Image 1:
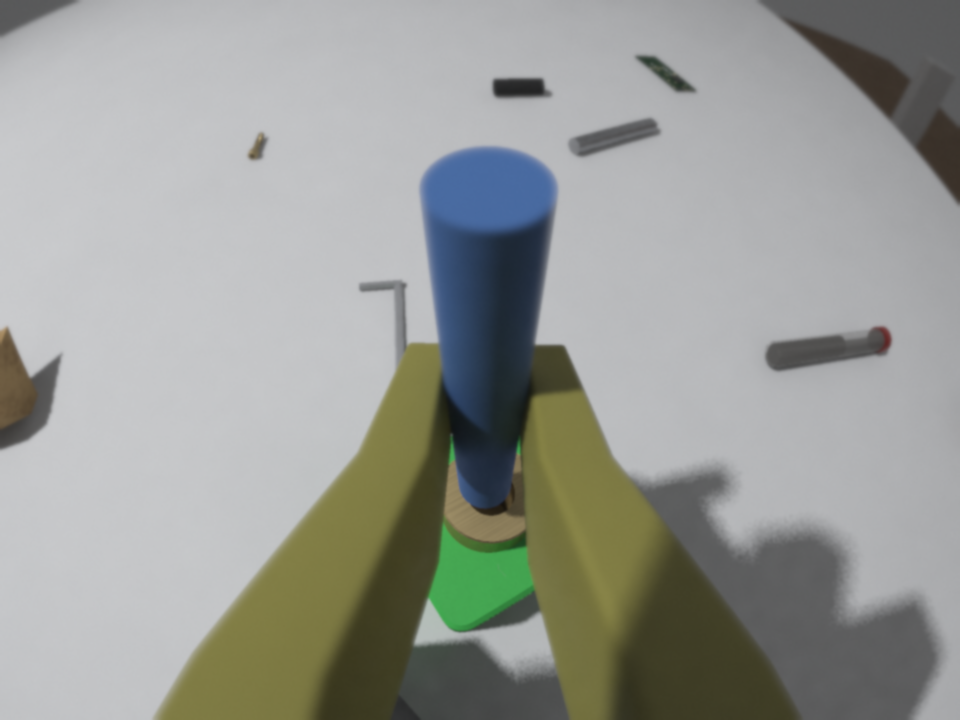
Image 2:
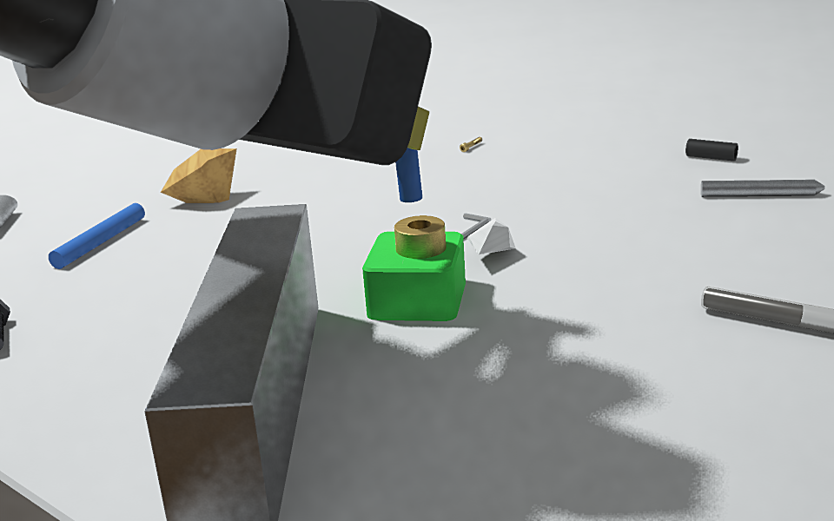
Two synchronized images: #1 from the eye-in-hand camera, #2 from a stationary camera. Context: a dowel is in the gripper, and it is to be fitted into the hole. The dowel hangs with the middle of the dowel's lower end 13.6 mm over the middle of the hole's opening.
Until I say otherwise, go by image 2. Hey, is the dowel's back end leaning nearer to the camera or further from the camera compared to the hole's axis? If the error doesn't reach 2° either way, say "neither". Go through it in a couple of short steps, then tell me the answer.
Tip at (411,198)
20 mm back along its center line: (406,158)
If it were straight, that would be at (408,158)
The difference has a component of 0.3 px further from the camera
At about 0.67 px/mm, that's 0.3 / 0.67 = 0.4 mm
Its back end leans asin(0.4 / 20) = 1° that way, so its tip points nearer to the camera
So: neither
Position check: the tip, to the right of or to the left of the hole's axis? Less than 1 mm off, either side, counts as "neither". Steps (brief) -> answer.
Tip at (411,198), hole at (419,224)
Gap along the axis ≈ 13.6 mm
Pushed straight in, it lands at (413,225)
Its miss has a component of 6.2 px to the left
Scale that way ≈ 2.06 px/mm
Offset = 6.2 / 2.06 = 3.0 mm
So: Left
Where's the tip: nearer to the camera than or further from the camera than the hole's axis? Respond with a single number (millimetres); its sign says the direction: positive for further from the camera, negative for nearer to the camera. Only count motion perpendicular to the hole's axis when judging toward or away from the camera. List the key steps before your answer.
Image 2: tip at (411,198), hole at (419,224)
Image 1: tip at (484,483), hole at (491,492)
Let g be the gap along the axis, d the offset away from image 2's camera, and s the offset to the right in image 2
s ≈ -3.0 mm
In image 2 it looks 12.6 mm out along the axis: 0.93 g + 0.37 d = 12.6
In image 1 it looks -1.7 mm across the axis (right is positive): -0.81 d + 0.59 s = -1.7
Solving: g = 13.6 mm, d = -0.1 mm
So: -0.1
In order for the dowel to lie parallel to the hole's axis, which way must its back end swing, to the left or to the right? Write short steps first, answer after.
Tip at (411,198)
20 mm back along its center line: (406,158)
If it were straight, that would be at (408,158)
The difference has a component of 1.8 px to the left
At about 2.12 px/mm, that's 1.8 / 2.12 = 0.8 mm
Its back end leans asin(0.8 / 20) = 2° that way, so its tip points to the right
So: Right
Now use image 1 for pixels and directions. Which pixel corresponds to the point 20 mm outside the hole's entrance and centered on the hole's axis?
(497,463)
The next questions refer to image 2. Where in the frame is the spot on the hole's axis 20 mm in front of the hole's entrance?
(416,185)
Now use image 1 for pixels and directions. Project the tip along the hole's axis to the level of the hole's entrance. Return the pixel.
(481,501)
